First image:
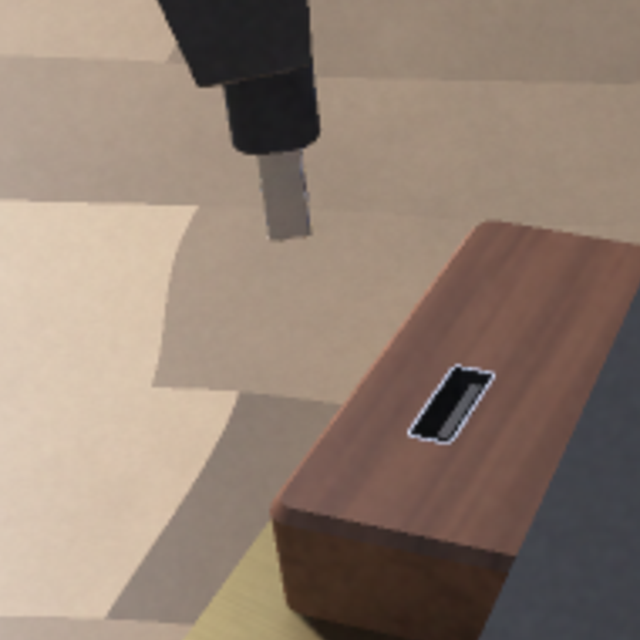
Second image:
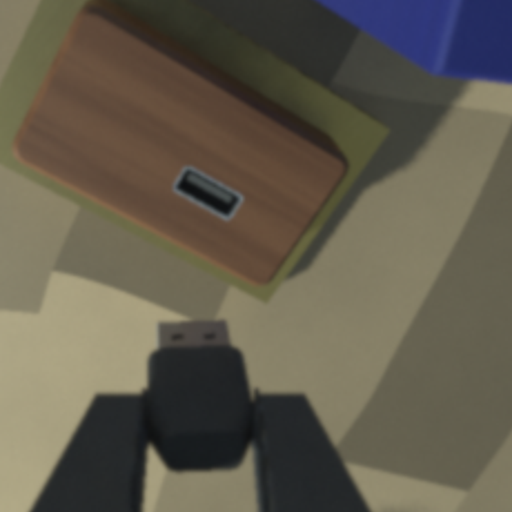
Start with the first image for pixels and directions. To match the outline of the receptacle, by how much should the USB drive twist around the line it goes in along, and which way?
Clockwise, 31°.
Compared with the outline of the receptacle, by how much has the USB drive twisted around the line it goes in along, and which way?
Anticlockwise, 31°.
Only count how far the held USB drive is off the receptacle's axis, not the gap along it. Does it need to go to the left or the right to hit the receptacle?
right
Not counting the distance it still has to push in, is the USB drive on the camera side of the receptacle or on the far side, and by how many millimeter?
On the far side, 4 mm.
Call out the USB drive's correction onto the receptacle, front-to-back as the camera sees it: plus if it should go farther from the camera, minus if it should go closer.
-4 mm
